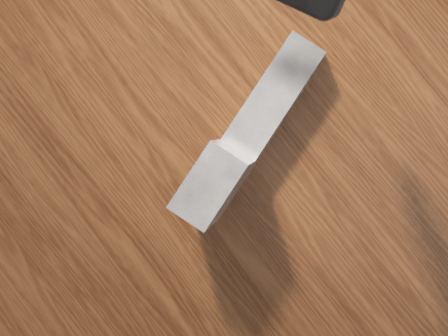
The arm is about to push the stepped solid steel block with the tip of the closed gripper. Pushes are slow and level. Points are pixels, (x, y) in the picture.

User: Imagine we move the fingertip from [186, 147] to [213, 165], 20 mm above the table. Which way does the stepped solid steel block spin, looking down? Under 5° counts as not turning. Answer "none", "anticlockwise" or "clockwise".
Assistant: anticlockwise
